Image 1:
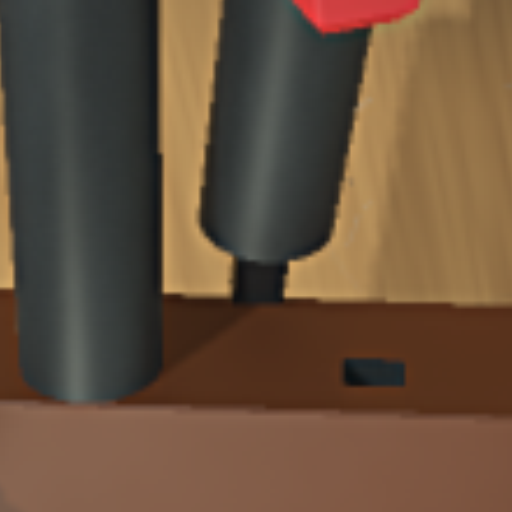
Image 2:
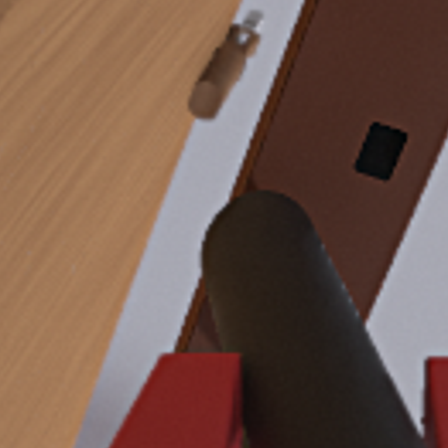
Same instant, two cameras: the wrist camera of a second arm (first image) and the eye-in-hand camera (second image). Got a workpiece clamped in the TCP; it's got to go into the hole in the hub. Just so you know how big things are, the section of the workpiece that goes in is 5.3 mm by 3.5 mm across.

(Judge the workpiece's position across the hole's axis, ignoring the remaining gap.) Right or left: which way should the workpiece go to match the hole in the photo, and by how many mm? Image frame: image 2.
Right, 14.3 mm
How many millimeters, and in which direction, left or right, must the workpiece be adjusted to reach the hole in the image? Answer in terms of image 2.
14.3 mm, right
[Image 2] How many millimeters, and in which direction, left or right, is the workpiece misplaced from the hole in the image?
14.3 mm, left
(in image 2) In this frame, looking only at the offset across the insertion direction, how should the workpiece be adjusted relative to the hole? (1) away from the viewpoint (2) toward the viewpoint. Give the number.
2
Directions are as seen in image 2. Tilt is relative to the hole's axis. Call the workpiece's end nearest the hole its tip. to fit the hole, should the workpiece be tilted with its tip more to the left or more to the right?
right
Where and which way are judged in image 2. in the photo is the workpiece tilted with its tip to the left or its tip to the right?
left
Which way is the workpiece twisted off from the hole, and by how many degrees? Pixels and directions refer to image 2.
Counterclockwise, 9°
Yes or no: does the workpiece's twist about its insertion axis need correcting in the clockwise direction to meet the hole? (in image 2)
Yes
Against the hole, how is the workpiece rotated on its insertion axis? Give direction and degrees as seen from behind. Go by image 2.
Anticlockwise 9°
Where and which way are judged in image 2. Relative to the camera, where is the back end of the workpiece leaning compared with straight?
Toward the camera
